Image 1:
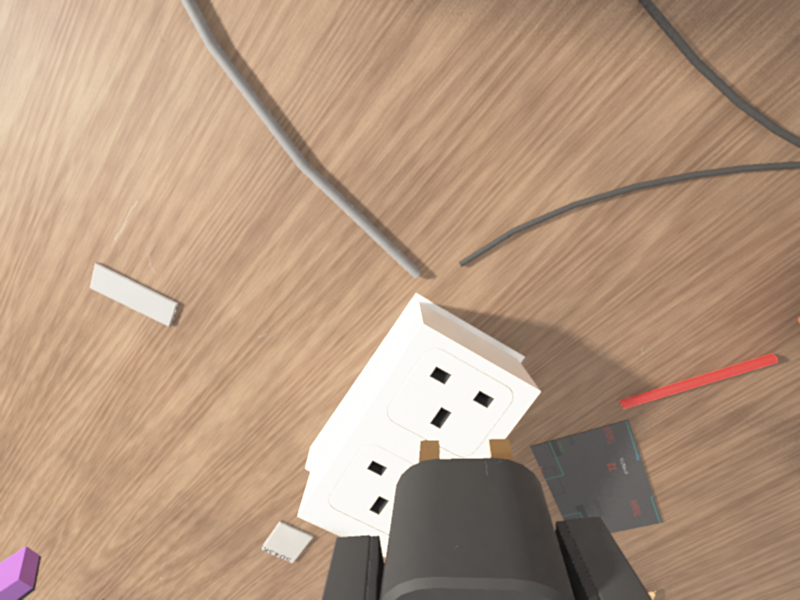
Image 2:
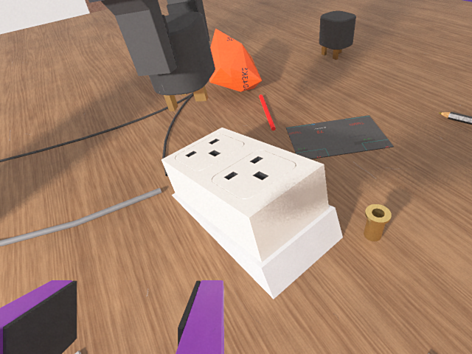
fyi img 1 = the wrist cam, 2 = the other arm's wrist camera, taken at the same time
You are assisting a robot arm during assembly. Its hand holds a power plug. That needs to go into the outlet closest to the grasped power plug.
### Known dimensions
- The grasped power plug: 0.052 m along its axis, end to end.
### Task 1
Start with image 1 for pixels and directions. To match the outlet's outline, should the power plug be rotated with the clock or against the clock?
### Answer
with

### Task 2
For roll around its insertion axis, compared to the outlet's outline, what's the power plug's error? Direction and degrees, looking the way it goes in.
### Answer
Counterclockwise 37°

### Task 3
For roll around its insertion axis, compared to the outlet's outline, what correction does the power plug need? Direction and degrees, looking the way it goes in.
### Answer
Clockwise 37°

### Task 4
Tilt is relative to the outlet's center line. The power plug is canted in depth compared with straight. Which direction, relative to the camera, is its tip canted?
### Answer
Toward the camera

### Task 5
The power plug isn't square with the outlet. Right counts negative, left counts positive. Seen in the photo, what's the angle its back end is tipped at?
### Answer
8°

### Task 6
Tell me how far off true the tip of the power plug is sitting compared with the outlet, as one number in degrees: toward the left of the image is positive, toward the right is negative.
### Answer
-8°

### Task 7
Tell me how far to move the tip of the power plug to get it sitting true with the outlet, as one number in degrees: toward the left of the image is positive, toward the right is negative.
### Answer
8°
